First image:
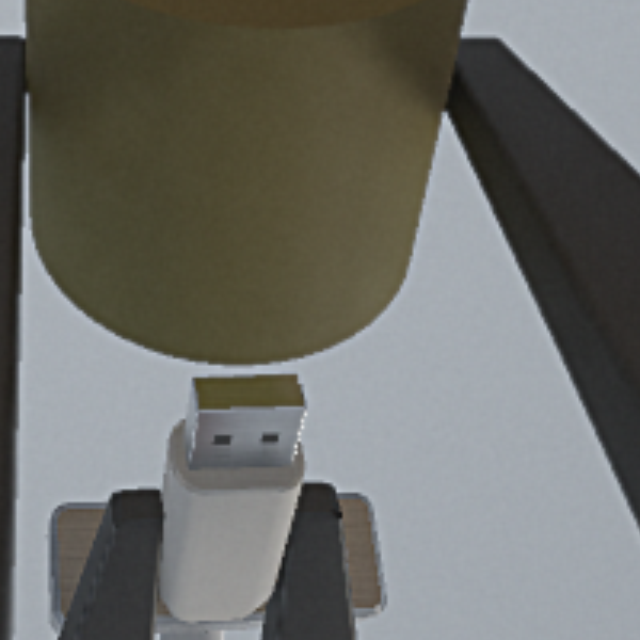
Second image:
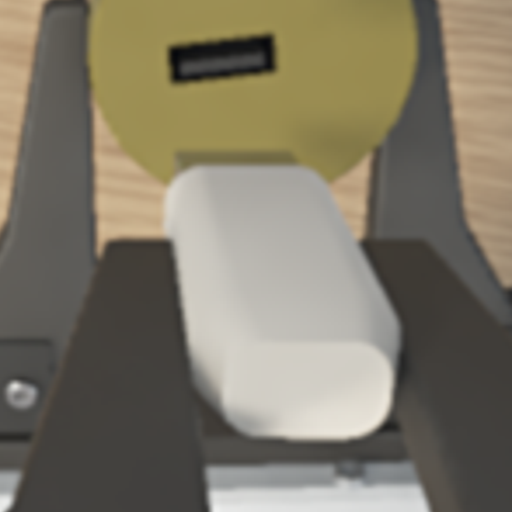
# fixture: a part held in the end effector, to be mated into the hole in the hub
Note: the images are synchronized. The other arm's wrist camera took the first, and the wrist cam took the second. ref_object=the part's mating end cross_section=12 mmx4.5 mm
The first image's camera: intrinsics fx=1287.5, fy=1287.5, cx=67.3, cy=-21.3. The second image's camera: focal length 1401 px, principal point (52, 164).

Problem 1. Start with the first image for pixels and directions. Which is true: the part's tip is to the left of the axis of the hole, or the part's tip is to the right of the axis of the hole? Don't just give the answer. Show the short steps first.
Tip at (248, 391), hole at (254, 212)
Gap along the axis ≈ 23.5 mm
Pushed straight in, it lands at (268, 240)
Its miss has a component of 17.4 px to the right
Scale that way ≈ 10.22 px/mm
Offset = 17.4 / 10.22 = 1.7 mm
Answer: right
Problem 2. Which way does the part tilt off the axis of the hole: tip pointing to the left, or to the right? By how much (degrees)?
right, 2°
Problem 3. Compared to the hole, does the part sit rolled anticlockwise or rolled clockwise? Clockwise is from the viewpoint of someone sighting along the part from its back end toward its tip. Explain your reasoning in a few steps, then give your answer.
Across its tip, its midline runs from (194, 393) to (303, 389)
Matched to the hole, that would run from (193, 386) to (304, 396)
So it's rolled about 8° clockwise
Answer: clockwise
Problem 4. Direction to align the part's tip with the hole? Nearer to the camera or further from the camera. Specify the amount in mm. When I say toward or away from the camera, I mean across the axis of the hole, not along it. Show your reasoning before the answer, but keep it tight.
The first image: tip at (248, 391), hole at (254, 212)
The second image: tip at (232, 170), hole at (222, 59)
Let g be the gap along the axis, d the offset away from the first image's camera, and s the offset to the right in the first image
s ≈ 1.7 mm
In the first image it looks 19.1 mm out along the axis: 0.71 g - 0.71 d + 0.01 s = 19.1
In the second image it looks 11.3 mm out along the axis: 0.34 g - 0.94 d - 0.01 s = 11.3
Solving: g = 23.2 mm, d = -3.6 mm
Answer: further, 3.6 mm
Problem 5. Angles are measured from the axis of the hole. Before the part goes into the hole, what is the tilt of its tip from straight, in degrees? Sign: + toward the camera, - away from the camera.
+4°
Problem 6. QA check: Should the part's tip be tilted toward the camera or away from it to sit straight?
The tip should be tilted 4° away from the camera.
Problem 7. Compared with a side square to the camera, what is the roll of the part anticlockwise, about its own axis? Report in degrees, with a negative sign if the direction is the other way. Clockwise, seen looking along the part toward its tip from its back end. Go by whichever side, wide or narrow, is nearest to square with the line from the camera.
-19
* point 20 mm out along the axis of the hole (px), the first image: (238, 342)
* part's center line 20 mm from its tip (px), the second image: (258, 246)
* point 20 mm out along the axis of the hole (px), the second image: (238, 123)
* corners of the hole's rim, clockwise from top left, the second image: (165, 45), (274, 32), (278, 73), (170, 85)
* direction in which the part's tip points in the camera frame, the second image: [0.01, -0.33, 0.94]
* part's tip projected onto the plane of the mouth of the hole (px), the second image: (214, 89)
